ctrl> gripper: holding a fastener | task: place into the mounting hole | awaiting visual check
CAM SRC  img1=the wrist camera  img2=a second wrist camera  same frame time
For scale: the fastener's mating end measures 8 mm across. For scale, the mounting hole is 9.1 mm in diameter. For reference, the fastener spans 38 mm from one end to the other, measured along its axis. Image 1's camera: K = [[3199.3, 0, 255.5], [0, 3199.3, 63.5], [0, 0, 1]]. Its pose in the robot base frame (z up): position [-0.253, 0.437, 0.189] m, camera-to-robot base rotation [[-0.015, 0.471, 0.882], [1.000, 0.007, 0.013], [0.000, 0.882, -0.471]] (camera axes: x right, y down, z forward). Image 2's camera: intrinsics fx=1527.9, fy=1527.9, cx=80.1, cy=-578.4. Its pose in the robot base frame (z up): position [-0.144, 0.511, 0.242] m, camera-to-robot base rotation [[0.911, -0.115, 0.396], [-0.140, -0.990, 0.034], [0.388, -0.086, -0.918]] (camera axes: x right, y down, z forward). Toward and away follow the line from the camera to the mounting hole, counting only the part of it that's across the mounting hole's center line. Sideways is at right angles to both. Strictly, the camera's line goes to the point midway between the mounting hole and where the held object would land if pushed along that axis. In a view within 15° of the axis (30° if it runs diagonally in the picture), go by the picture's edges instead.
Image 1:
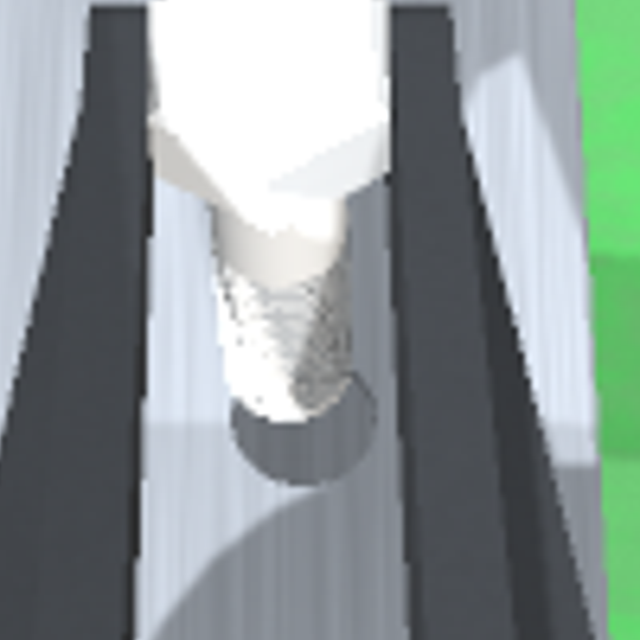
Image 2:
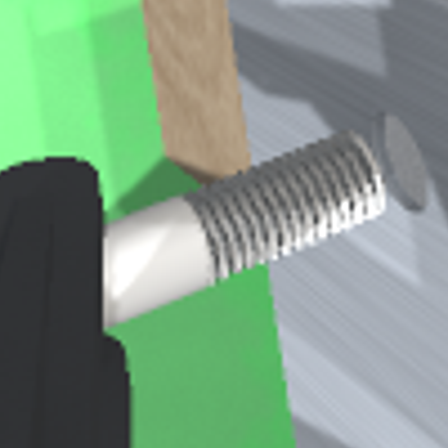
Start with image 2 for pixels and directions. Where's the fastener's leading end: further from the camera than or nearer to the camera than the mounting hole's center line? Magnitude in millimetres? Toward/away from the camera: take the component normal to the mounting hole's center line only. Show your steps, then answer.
Image 2: tip at (363, 171), mounting hole at (399, 162)
Image 1: tip at (288, 365), mounting hole at (303, 417)
Let g be the gap along the axis, d the offset away from image 2's camera, and s the offset downward in image 2
s ≈ -0.4 mm
In image 2 it looks 3.5 mm out along the axis: 0.89 g + 0.46 d = 3.5
In image 1 it looks 3.2 mm out along the axis: 0.37 g + 0.8 d - 0.48 s = 3.2
Solving: g = 2.6 mm, d = 2.6 mm
Final answer: 2.6 mm further

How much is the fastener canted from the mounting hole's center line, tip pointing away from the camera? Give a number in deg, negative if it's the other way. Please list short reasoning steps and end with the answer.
If it were straight, the fastener would be seen about 64° from end-on
It's seen about 67° from end-on
Its tail end leans 67 - 64 = 3° further from the camera, so its tip points nearer to the camera
Final answer: -3

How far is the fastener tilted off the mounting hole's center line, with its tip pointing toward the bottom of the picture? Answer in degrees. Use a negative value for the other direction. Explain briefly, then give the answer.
Tip at (363, 171)
20 mm back along its center line: (175, 247)
If it were straight, that would be at (178, 243)
The difference has a component of 2.6 px toward the bottom of the picture
At about 12.5 px/mm, that's 2.6 / 12.5 = 0.2 mm
Its tail end leans asin(0.2 / 20) = 1° that way, so its tip points toward the top of the picture
Final answer: -1

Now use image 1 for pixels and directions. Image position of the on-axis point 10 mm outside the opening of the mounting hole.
(305, 355)

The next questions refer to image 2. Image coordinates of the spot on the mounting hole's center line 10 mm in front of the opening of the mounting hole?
(309, 197)

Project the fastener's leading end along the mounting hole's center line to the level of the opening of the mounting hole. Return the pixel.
(385, 162)

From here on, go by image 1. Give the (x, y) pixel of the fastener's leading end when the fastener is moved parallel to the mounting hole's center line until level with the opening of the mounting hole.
(288, 381)
